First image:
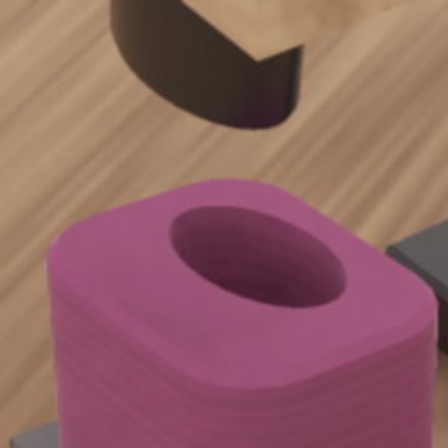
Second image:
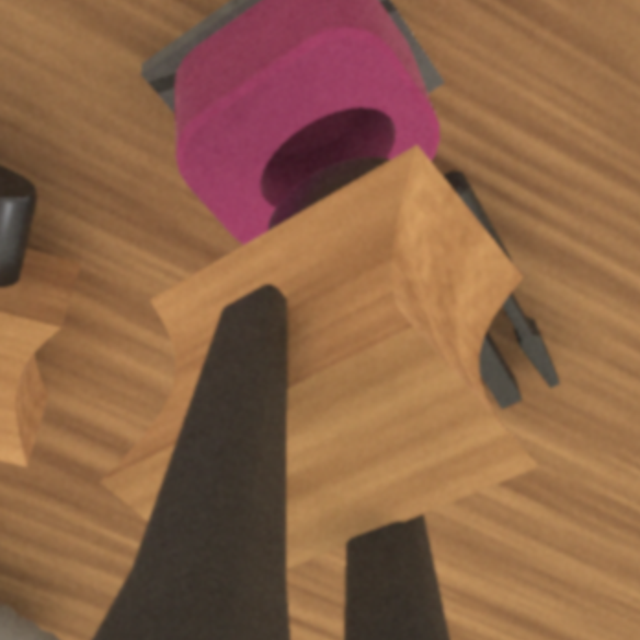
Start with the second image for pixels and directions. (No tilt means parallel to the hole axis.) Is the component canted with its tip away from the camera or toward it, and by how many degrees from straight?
Tip toward the camera, 2°

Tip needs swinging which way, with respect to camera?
Away from the camera.

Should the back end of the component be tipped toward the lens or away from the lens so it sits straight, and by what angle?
Toward the lens, 2°

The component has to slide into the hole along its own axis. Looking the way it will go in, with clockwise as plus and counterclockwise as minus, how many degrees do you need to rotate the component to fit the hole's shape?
+3°

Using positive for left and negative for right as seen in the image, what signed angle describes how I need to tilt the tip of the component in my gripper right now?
11°

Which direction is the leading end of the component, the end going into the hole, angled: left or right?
right

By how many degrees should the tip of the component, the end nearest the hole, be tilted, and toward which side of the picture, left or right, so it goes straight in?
11° to the left

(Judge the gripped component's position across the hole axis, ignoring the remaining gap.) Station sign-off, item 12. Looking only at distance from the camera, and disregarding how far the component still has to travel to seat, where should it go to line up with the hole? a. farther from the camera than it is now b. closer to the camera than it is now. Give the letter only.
a

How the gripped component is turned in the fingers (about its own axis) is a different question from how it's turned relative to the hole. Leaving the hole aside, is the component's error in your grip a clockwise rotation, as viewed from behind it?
No
